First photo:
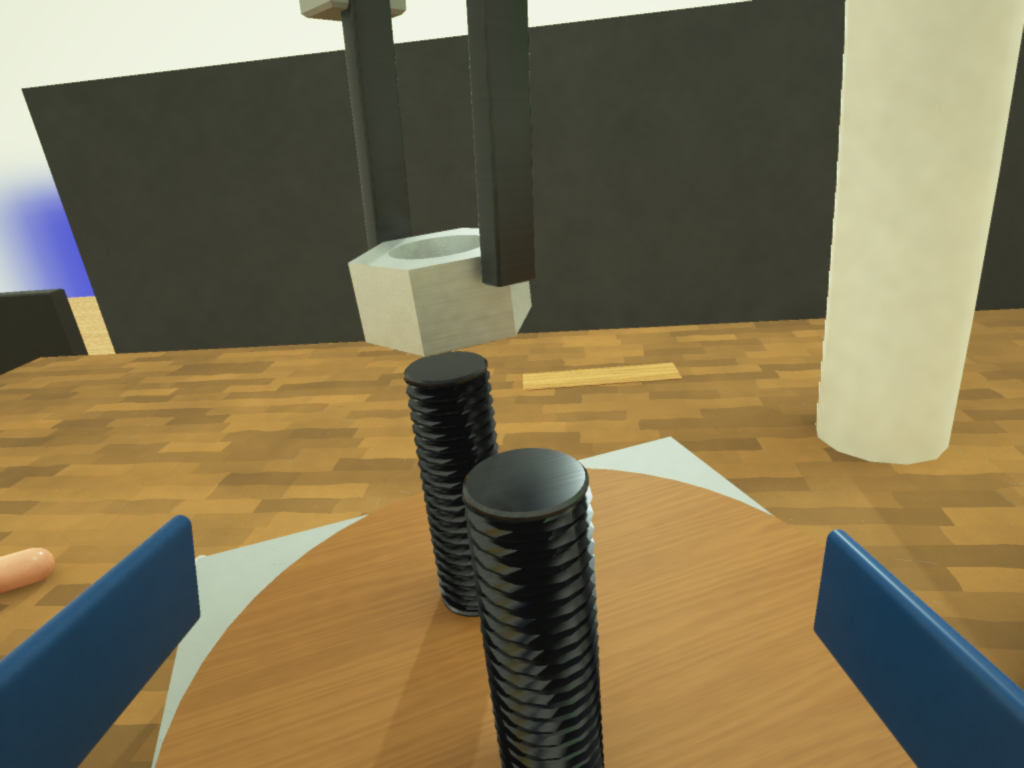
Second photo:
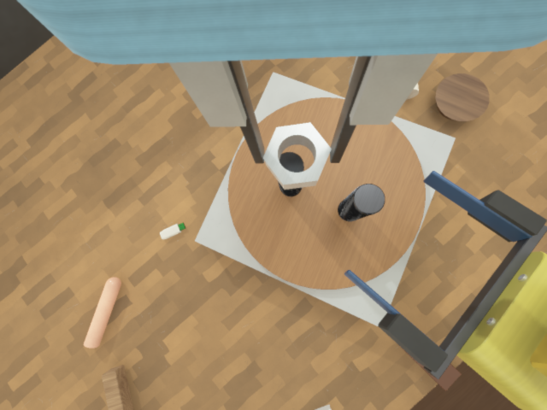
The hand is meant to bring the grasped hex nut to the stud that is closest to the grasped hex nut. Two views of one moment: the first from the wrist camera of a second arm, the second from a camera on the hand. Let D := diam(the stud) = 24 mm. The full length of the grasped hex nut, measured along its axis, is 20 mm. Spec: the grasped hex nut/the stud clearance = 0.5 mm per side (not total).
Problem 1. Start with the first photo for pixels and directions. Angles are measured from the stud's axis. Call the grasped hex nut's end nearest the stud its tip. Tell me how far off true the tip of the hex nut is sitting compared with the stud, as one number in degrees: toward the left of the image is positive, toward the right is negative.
-2°

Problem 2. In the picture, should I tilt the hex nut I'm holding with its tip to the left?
Yes

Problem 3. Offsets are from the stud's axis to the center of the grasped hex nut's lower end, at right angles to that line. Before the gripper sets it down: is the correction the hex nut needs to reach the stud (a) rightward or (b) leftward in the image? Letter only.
b

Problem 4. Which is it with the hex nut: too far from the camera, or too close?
Too close to the camera, 5.0 mm.

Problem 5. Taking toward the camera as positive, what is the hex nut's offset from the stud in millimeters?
5.0 mm
